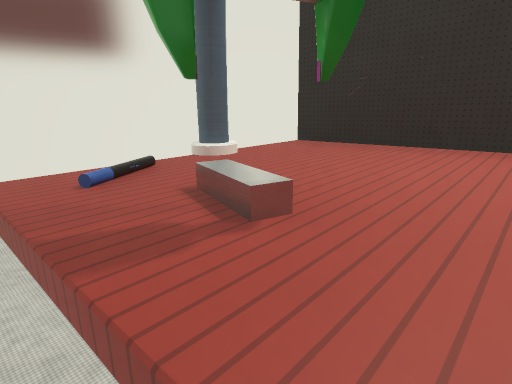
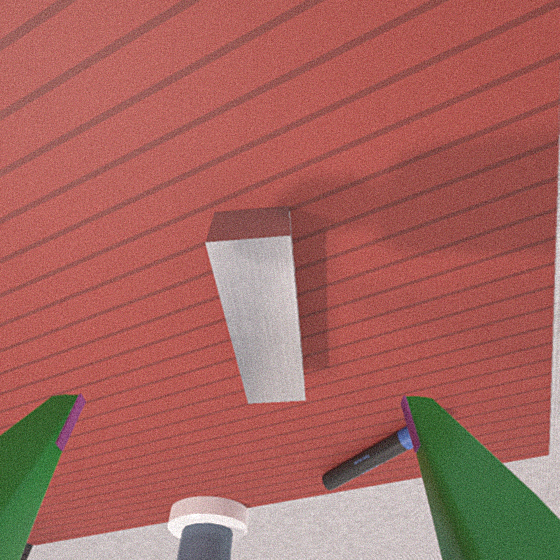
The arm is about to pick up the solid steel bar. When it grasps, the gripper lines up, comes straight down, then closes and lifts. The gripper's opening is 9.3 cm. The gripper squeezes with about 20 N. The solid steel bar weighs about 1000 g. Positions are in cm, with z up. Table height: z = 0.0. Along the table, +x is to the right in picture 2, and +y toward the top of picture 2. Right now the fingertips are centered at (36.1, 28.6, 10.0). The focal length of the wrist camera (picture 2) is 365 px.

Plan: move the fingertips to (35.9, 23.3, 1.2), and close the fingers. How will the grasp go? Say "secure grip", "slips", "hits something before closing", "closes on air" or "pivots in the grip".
secure grip

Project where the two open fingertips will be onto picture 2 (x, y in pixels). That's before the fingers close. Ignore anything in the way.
(176, 316) and (338, 317)

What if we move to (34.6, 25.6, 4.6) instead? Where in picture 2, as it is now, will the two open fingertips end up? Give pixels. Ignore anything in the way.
(123, 332) and (325, 333)

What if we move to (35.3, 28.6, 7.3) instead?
(94, 328) and (358, 330)

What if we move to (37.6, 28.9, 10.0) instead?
(134, 393) and (456, 394)

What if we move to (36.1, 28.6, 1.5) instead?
(159, 239) and (355, 240)

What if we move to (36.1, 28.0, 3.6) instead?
(149, 275) and (361, 277)

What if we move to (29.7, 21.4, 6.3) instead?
(37, 414) and (224, 415)

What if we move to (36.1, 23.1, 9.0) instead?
(140, 454) and (366, 455)
